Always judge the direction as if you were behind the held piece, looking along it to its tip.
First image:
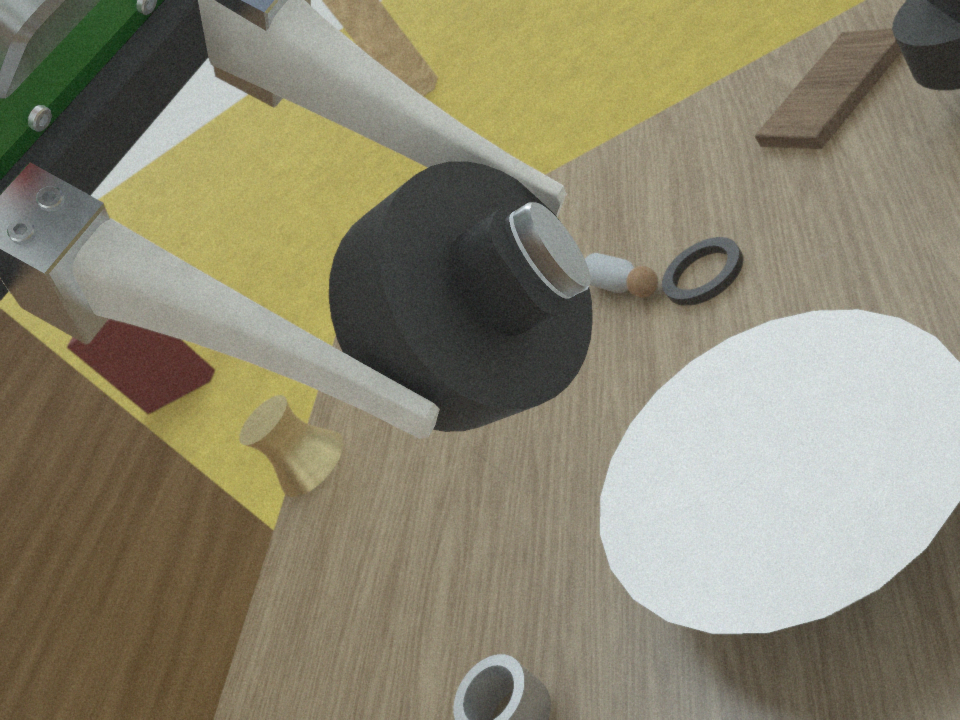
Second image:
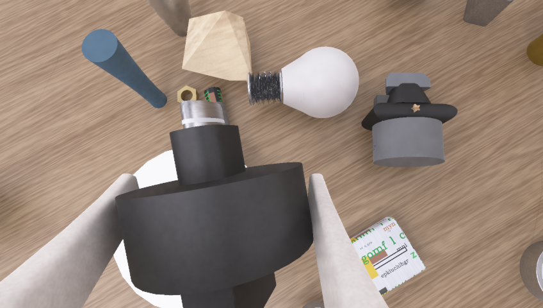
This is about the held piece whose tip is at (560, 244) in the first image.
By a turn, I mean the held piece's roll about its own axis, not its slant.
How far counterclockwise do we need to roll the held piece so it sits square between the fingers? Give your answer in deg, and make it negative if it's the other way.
-18
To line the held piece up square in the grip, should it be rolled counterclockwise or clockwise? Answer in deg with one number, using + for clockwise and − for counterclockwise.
18
